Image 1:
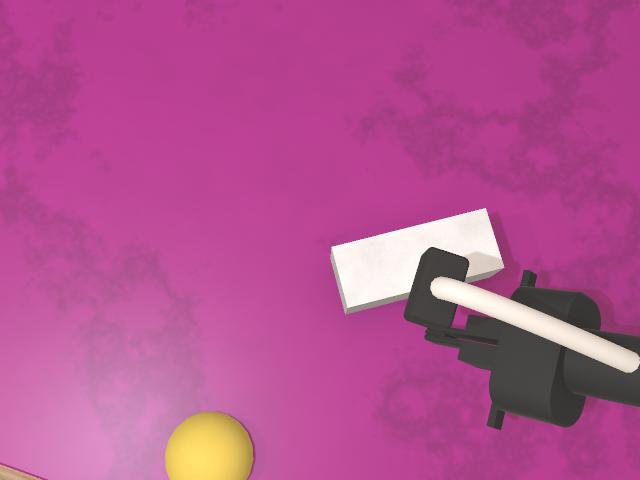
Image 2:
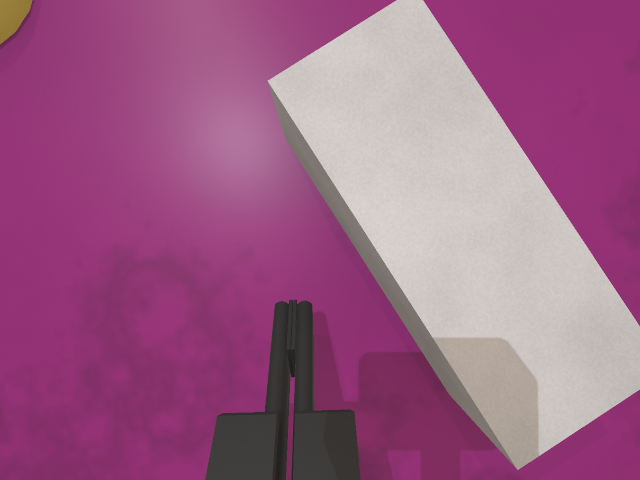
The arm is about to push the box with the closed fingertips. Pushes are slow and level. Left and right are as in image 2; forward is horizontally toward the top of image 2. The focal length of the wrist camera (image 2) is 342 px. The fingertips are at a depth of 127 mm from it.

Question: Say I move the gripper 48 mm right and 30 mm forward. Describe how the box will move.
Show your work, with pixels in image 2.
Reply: The push goes from (294, 315) to (422, 234).
In image 2, it goes mostly right.
The center of mass is at (435, 229). Projected to the push's height, it's at (426, 231).
The push's line passes through the center of mass.
Pushing right, through the center of mass, slides it with almost no turn.
Answer: It slides along with almost no turn.
